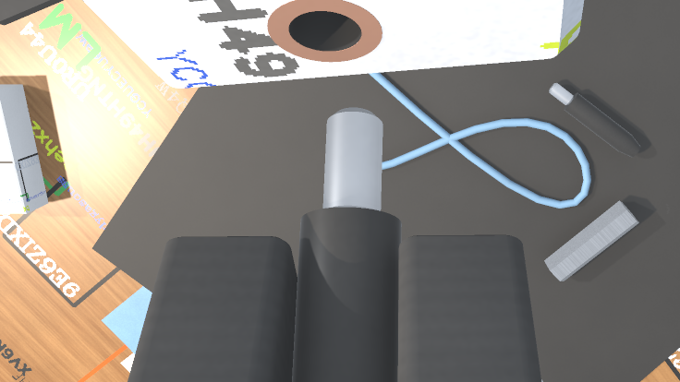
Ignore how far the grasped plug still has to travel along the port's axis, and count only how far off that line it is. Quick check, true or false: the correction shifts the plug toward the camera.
True
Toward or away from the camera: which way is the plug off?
Away from the camera
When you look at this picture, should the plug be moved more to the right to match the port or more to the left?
left
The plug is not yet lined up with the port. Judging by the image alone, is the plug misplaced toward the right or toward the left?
Toward the right
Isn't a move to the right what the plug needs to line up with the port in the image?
No
